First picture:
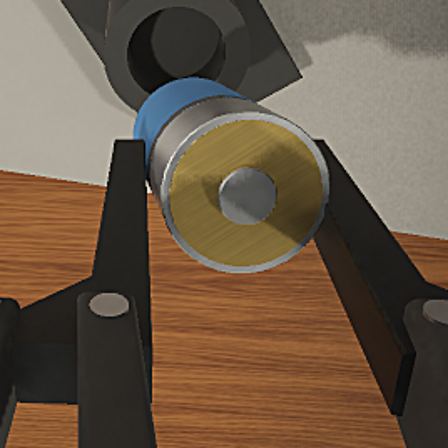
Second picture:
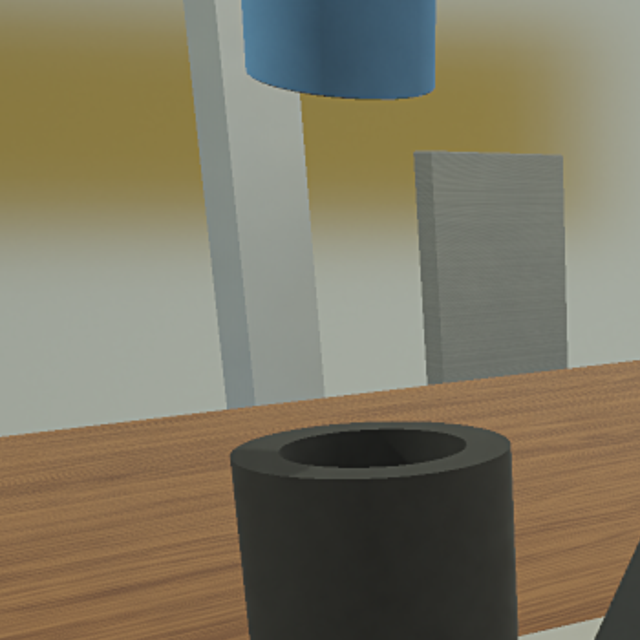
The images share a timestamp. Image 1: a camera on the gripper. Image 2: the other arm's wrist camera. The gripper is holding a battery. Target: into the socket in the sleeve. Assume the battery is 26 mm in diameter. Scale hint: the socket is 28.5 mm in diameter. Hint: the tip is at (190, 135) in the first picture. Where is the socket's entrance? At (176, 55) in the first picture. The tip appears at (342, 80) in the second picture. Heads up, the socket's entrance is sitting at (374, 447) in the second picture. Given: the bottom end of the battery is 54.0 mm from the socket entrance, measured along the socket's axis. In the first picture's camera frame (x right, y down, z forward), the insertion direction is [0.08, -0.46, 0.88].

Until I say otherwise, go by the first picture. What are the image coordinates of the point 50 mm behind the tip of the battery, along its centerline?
(246, 195)

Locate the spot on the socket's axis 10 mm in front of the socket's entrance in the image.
(178, 66)

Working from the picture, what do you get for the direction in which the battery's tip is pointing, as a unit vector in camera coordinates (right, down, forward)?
[0.00, -0.23, 0.97]

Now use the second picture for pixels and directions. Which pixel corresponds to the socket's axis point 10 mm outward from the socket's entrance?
(369, 383)

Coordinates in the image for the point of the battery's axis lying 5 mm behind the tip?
(341, 43)

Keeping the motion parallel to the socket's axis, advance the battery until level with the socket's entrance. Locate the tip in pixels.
(369, 446)

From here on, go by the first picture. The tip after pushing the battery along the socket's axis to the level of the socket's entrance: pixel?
(177, 57)

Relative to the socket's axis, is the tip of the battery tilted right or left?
left

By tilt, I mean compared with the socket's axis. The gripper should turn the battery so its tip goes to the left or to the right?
So the tip goes to the right.

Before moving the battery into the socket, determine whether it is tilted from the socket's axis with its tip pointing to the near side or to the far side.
far side

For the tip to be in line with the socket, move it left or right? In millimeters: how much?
0 mm

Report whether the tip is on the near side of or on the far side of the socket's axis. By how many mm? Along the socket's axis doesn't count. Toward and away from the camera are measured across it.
far side, 1 mm

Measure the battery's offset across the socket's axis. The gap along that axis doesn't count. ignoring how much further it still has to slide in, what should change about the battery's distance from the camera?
make it closer

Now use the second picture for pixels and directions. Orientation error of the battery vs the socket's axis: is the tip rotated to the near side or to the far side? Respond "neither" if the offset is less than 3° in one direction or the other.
far side

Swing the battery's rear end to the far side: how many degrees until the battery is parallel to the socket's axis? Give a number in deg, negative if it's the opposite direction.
15
